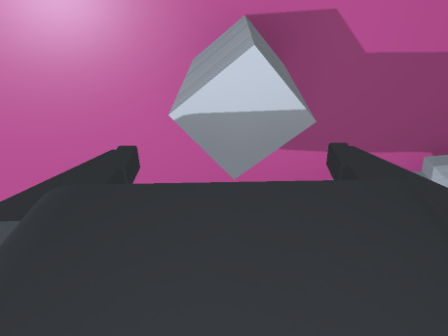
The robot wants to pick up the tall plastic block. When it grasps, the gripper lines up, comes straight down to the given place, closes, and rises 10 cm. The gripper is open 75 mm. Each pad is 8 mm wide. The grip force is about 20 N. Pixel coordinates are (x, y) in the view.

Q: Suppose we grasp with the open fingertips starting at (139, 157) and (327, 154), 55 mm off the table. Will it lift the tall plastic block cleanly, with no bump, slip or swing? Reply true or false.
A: false
